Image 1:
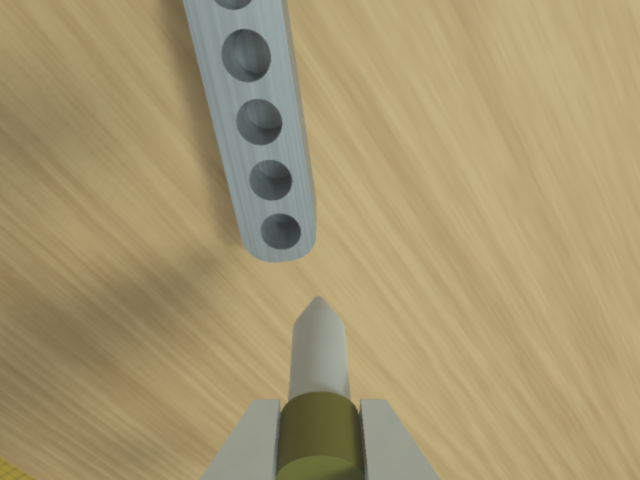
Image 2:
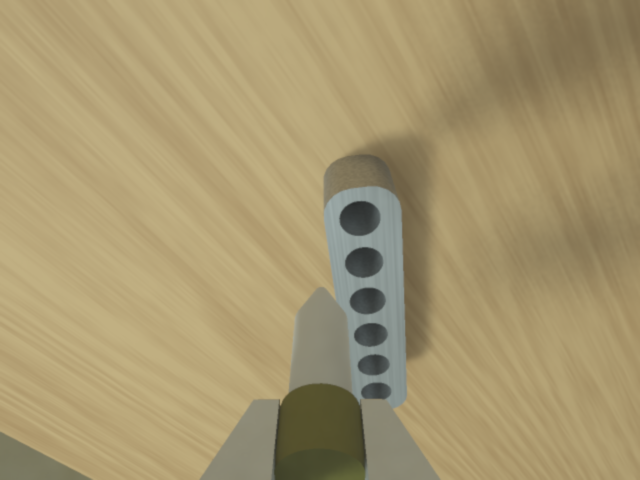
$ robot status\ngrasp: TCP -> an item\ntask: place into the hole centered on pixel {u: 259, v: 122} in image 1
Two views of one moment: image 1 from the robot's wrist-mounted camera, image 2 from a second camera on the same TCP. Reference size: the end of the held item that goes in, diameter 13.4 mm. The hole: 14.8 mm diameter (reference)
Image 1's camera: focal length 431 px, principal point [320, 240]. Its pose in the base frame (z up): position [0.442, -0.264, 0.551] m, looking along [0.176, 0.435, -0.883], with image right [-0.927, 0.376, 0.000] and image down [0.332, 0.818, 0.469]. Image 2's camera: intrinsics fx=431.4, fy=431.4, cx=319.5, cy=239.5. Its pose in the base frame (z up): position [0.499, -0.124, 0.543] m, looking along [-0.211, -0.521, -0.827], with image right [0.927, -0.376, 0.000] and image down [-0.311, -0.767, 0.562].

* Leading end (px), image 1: [318, 300]
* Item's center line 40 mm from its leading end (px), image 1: [319, 426]
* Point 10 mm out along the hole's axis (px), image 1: [255, 130]
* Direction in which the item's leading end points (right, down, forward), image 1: [-0.01, -0.51, 0.86]
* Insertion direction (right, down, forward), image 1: [0.00, -0.47, 0.88]
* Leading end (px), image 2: [321, 291]
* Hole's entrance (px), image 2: [367, 301]
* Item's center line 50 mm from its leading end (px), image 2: [319, 467]
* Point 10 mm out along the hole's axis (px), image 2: [370, 318]
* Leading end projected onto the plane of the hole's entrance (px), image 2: [321, 216]
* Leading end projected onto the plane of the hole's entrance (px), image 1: [318, 234]

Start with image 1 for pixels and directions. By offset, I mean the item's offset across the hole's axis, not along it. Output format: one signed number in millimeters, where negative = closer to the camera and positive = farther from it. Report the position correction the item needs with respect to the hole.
-36

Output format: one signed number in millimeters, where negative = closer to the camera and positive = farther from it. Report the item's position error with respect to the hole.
36

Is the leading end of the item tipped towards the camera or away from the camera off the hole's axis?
Towards

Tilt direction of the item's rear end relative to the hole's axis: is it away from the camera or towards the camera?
Away
